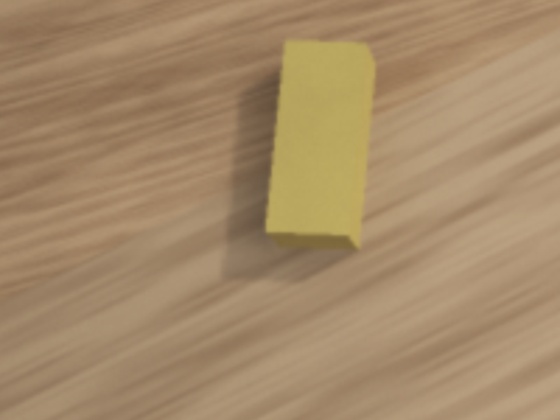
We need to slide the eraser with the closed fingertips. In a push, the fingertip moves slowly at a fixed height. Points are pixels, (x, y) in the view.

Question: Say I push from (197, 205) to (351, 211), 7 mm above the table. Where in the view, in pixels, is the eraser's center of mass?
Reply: (322, 145)

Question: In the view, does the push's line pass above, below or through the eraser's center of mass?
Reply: Below it

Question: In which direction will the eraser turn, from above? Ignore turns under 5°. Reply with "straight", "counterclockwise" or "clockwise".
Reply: counterclockwise
